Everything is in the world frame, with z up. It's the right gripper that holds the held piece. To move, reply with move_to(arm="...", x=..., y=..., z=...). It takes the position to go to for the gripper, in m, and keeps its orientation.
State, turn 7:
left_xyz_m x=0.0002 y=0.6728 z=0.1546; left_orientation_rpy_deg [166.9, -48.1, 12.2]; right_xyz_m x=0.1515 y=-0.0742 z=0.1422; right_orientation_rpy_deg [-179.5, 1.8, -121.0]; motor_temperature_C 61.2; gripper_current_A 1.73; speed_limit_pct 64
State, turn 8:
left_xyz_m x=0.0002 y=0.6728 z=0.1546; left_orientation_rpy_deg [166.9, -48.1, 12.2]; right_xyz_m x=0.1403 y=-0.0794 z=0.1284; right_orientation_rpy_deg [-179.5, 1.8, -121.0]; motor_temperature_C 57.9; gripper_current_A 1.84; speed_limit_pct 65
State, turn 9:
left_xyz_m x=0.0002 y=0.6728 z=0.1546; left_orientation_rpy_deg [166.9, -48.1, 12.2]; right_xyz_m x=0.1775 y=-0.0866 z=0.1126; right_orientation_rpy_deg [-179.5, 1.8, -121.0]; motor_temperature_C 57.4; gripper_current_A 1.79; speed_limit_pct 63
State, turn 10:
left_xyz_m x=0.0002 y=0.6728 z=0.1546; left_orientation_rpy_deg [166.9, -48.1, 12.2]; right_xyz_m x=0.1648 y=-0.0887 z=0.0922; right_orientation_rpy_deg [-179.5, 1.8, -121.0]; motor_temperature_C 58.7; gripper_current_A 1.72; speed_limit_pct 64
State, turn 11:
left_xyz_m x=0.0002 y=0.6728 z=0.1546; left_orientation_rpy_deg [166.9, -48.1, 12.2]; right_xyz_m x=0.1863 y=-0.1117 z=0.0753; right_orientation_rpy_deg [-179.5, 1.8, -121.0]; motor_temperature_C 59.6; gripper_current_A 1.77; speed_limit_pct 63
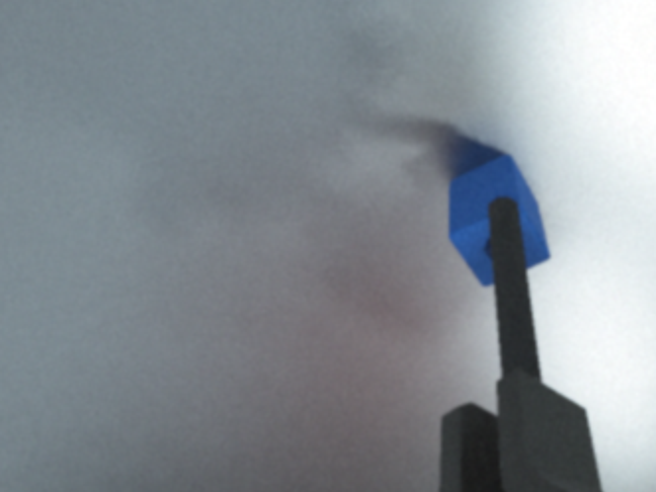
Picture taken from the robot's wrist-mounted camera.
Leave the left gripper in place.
move_to(arm="left", x=0.0002, y=0.6728, z=0.1546)

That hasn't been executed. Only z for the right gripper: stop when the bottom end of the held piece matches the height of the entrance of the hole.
move_to(arm="right", x=0.1863, y=-0.1117, z=0.0746)

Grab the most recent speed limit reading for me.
63%

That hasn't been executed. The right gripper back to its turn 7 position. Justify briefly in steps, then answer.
Now at x=0.1863 y=-0.1117 z=0.0753
Move by x=-0.0348 y=0.0375 z=0.0669
x: 0.1863 - 0.0348 = 0.1515
y: -0.1117 + 0.0375 = -0.0742
z: 0.0753 + 0.0669 = 0.1422
Answer: move_to(arm="right", x=0.1515, y=-0.0742, z=0.1422)
